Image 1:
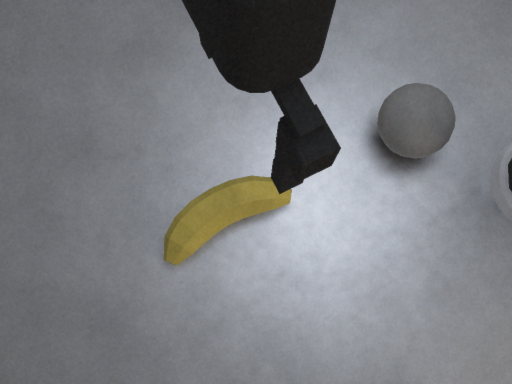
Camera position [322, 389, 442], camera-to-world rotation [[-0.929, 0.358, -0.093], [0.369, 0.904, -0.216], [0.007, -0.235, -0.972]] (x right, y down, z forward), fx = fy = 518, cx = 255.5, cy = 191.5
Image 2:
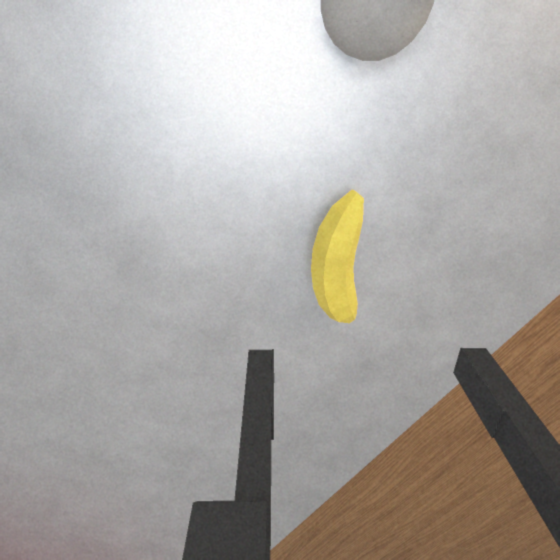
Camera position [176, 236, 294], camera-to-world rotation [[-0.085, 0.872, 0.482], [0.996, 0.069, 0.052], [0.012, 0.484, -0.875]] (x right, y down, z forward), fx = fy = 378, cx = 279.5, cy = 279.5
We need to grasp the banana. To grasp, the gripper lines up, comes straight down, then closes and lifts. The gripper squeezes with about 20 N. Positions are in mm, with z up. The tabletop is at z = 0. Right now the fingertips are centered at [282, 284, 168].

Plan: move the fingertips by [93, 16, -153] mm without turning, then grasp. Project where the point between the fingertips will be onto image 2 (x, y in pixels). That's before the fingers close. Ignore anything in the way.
[327, 327]

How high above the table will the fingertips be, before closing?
16 mm

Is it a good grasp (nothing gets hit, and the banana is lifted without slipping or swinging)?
No.

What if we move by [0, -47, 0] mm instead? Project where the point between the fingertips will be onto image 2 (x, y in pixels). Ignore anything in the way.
[256, 354]

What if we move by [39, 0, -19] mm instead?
[343, 393]
